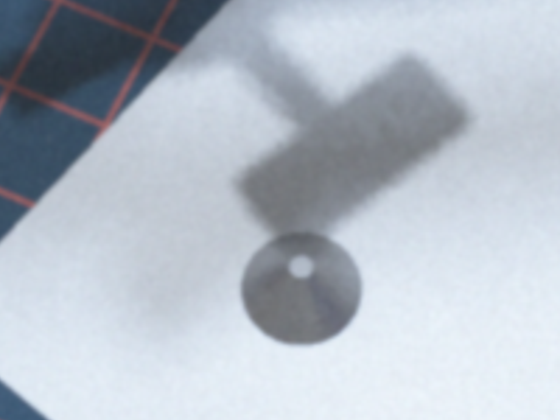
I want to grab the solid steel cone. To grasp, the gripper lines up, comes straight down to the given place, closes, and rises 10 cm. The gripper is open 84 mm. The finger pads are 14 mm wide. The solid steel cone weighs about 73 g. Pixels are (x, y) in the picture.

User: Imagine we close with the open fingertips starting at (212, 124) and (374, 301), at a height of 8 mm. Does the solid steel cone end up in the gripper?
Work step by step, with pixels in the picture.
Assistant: Way in: clear.
The fingers overlap it by 7 mm from their tips.
They meet a corner or a slope.
That's too steep for friction to hold.
Answer: No.
